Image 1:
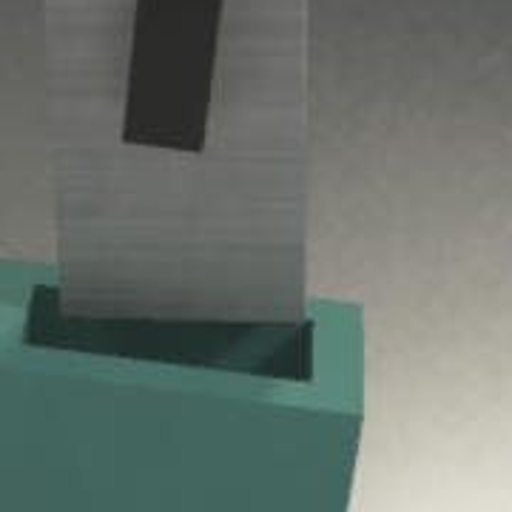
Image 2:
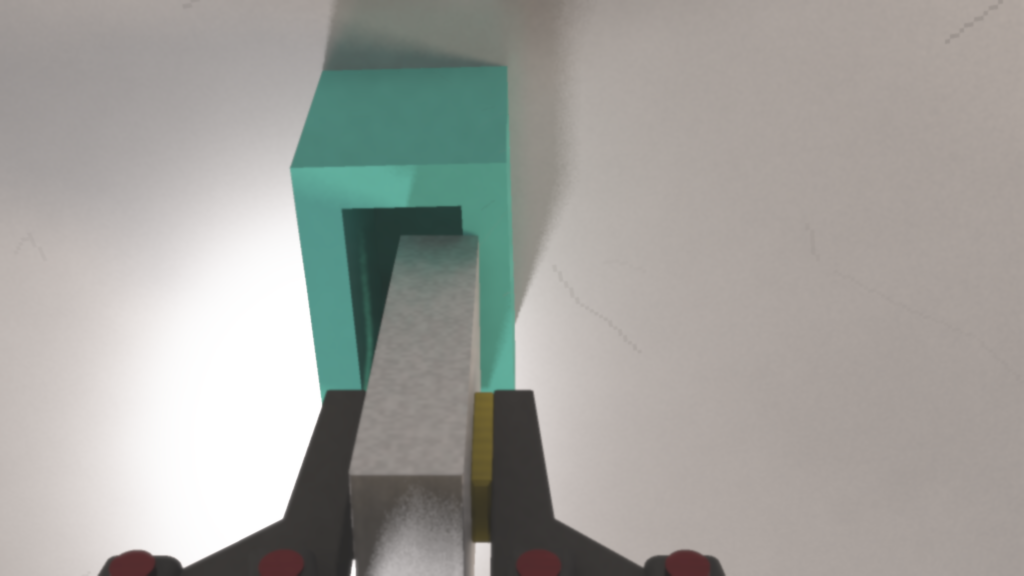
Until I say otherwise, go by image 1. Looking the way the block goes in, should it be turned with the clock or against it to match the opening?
Against it

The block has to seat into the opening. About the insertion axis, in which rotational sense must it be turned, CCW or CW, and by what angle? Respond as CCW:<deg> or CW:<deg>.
CCW:2

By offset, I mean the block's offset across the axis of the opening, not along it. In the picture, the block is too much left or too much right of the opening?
Too much right

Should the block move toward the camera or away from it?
toward

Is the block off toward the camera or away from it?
away

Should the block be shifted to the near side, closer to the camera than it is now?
Yes

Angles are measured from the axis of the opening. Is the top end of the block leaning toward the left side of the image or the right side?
Left side

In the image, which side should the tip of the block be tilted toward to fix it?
Left
